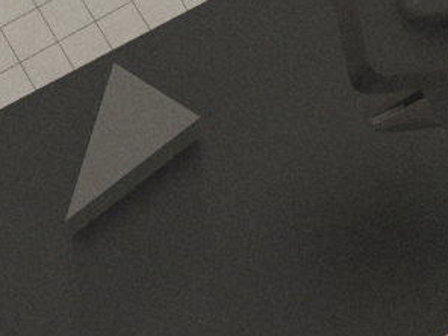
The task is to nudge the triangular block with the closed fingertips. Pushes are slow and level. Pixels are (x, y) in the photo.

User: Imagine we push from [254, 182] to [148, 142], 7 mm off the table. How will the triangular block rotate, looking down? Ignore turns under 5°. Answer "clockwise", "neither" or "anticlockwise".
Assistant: anticlockwise

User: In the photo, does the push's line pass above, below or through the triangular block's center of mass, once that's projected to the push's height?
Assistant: Above it

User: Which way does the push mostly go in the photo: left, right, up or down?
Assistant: left
